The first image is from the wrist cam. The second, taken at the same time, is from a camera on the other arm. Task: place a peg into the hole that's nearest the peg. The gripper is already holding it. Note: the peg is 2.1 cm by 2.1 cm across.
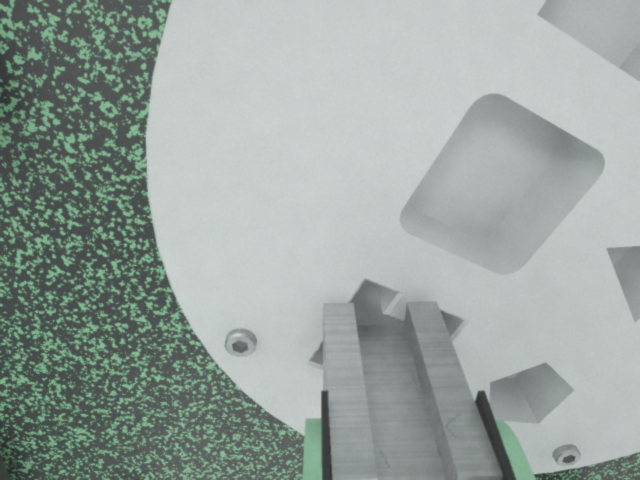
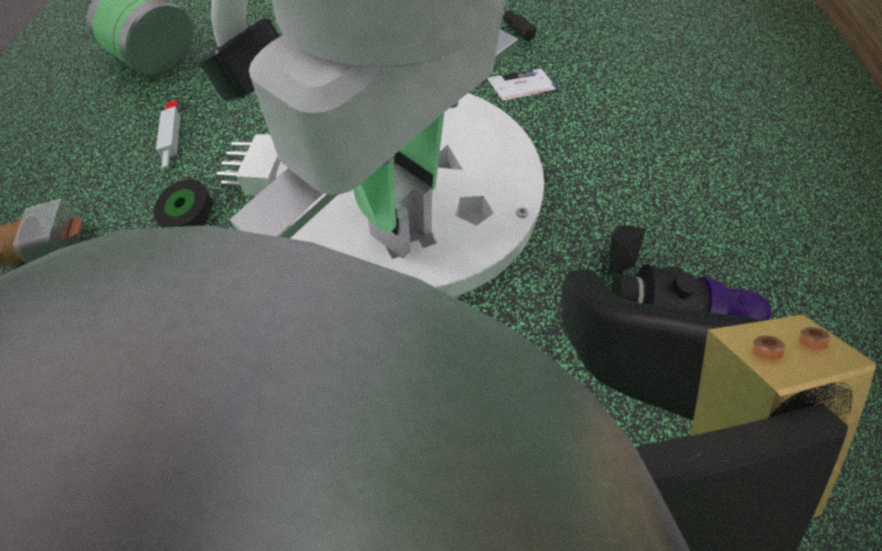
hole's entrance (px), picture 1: (386, 343)
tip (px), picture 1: (376, 344)
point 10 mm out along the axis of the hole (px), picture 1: (395, 381)
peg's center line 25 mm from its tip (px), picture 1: (398, 463)
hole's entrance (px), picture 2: (406, 232)
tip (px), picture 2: (401, 232)
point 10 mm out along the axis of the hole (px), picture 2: (404, 220)
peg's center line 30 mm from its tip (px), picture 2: (397, 194)
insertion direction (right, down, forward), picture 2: [-0.01, 0.49, 0.87]
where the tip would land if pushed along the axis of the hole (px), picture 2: (401, 234)
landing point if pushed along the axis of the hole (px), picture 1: (375, 339)
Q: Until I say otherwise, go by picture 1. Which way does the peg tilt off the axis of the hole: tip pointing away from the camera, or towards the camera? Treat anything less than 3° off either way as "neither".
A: neither
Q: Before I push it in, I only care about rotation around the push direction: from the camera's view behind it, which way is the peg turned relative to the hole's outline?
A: Counterclockwise
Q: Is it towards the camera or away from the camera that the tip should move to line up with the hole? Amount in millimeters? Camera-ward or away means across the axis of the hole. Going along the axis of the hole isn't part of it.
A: away, 2 mm
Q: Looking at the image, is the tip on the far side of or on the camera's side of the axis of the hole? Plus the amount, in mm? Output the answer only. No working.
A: camera's side, 2 mm
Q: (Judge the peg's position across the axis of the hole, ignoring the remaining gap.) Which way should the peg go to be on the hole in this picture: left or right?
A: right
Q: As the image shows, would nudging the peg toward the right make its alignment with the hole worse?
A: No
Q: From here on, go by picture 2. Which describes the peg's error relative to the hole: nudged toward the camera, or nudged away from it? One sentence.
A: It's nudged toward the camera.
